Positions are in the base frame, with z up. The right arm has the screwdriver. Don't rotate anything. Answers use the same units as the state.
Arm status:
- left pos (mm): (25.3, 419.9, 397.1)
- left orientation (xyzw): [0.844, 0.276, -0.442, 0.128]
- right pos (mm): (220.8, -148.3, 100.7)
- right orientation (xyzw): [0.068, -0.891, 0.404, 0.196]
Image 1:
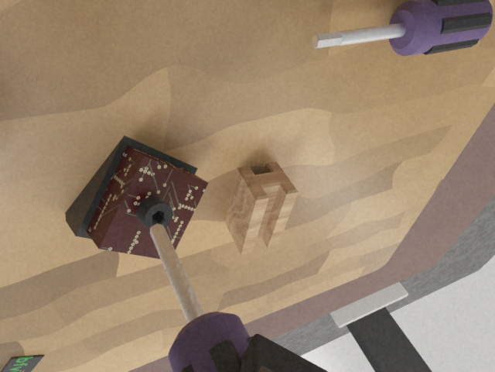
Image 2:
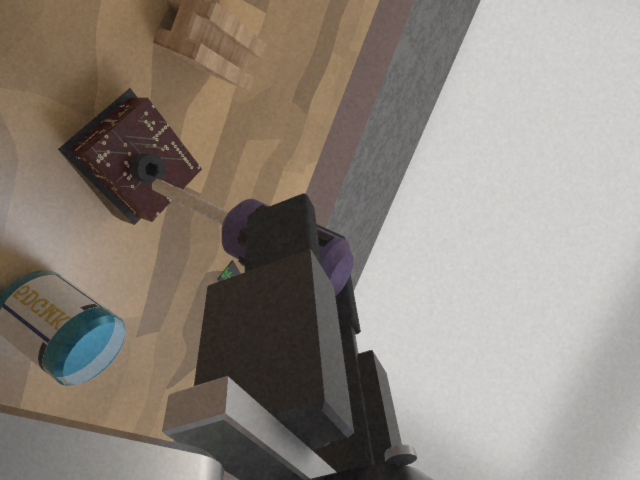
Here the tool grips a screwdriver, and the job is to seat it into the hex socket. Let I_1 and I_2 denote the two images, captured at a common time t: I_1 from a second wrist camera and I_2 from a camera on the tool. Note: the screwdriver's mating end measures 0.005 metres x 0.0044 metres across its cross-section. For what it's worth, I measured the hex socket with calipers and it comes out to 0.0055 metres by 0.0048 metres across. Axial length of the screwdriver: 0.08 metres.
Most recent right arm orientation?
[0.068, -0.891, 0.404, 0.196]
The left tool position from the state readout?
(25.3, 419.9, 397.1)
